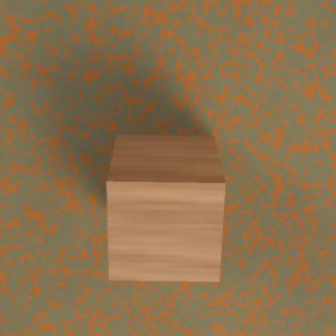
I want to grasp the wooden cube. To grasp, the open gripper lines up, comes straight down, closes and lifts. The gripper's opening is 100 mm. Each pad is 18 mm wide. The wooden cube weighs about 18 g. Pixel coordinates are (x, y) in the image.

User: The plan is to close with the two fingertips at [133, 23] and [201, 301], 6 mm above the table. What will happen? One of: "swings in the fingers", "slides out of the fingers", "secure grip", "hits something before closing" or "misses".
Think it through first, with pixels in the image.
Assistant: Way in: clear.
The fingers overlap it by 26 mm from their tips.
Width at the pads: 34 mm
Once gripped, the pads press on it head-on.
Weight: about 18 g
Center of mass: [165, 203], 3 mm horizontally from the middle of where it's gripped
The pads can hold that.
Answer: secure grip
